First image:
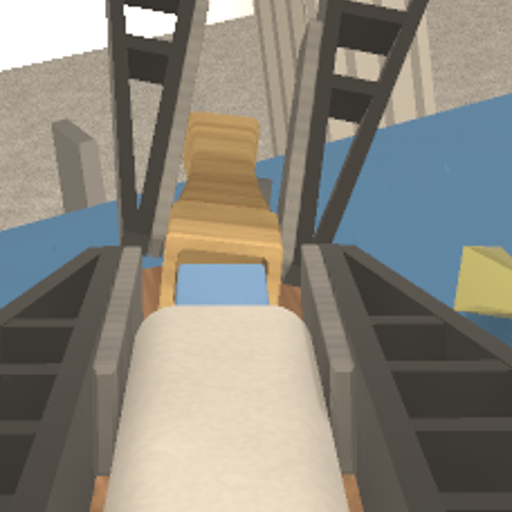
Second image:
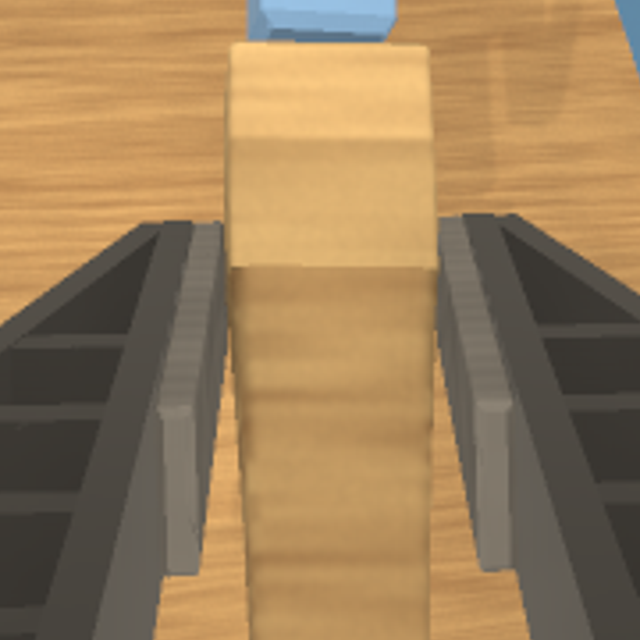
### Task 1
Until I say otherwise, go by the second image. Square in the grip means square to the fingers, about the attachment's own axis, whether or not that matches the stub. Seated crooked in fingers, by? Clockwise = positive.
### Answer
+5.0°

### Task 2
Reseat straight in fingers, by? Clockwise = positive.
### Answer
-5.0°

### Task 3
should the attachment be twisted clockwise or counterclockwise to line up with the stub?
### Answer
clockwise

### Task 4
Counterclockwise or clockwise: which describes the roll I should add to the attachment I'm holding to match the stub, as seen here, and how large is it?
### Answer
Clockwise, 6.9°.
